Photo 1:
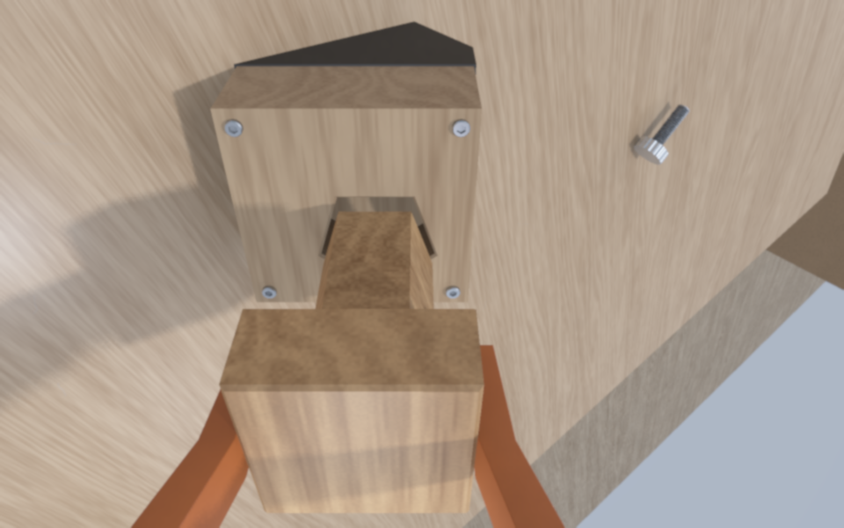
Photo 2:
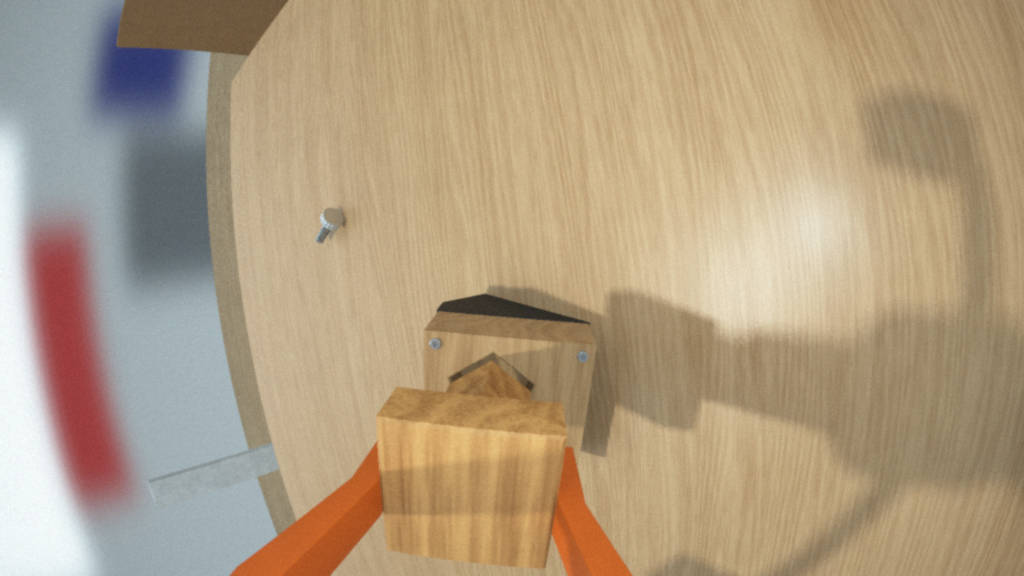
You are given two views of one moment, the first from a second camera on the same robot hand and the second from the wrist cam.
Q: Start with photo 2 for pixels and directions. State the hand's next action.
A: It's lined up and straight, so push it straight in.
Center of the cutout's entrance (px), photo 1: (377, 240)
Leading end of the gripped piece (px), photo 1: (377, 250)
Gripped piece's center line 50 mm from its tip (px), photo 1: (366, 377)
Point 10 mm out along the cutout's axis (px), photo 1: (375, 259)
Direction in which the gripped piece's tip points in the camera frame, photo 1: [0.00, -0.66, 0.75]
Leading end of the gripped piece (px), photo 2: (489, 399)
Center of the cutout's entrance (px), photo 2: (490, 394)
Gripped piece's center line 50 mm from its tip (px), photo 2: (475, 462)
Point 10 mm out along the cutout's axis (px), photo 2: (488, 404)
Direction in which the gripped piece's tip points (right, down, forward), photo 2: [0.05, -0.19, 0.98]
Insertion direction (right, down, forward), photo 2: [0.05, -0.22, 0.97]
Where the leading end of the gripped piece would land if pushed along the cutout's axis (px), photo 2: (490, 394)
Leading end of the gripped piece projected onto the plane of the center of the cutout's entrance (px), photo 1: (378, 240)
